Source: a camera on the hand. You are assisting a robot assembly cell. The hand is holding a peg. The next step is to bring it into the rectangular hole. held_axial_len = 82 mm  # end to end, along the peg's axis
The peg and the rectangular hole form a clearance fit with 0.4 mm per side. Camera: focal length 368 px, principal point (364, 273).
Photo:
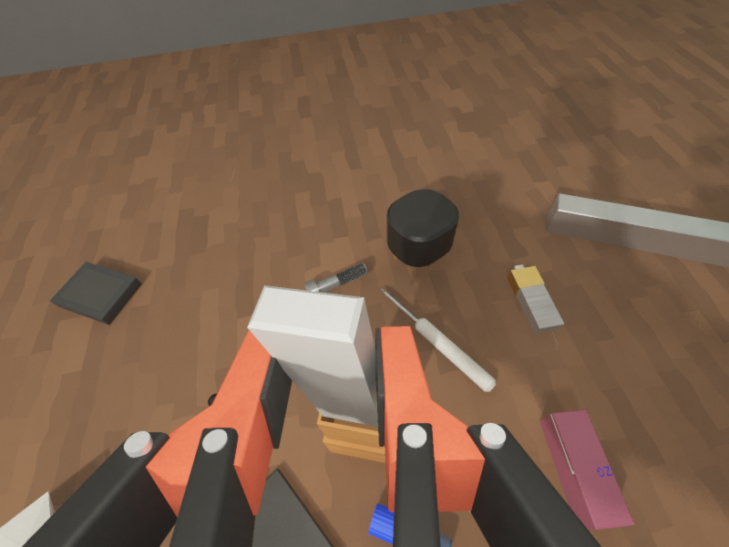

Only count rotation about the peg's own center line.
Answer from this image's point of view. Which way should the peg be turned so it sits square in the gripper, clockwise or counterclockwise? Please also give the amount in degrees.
Counterclockwise, 13 degrees
